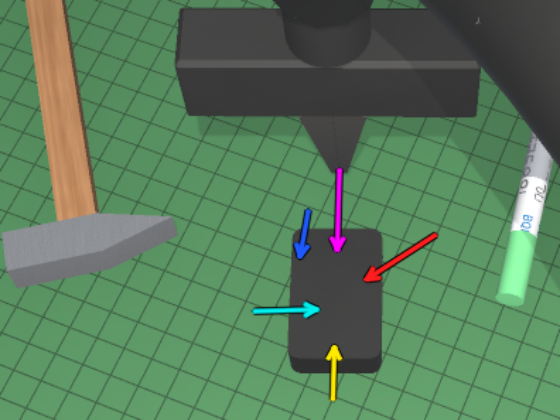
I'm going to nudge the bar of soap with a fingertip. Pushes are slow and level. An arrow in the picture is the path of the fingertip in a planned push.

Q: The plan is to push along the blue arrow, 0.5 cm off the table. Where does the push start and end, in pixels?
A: From [308, 211] to [300, 256]

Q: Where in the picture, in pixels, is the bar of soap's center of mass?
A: [336, 300]

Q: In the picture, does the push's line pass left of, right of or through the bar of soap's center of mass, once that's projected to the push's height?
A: Left of it

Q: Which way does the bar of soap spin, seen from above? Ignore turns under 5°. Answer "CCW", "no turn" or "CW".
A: CCW
